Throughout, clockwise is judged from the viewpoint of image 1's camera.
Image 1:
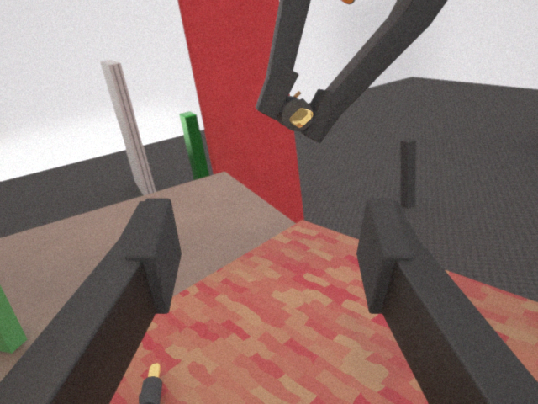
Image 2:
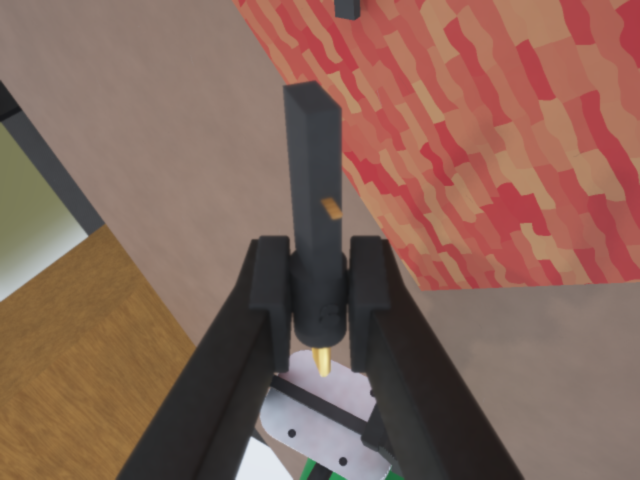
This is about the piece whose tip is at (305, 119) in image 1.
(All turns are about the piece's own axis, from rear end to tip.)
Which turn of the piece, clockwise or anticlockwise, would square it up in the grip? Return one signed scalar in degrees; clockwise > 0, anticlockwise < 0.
-20
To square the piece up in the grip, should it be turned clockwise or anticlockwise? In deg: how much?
20° anticlockwise
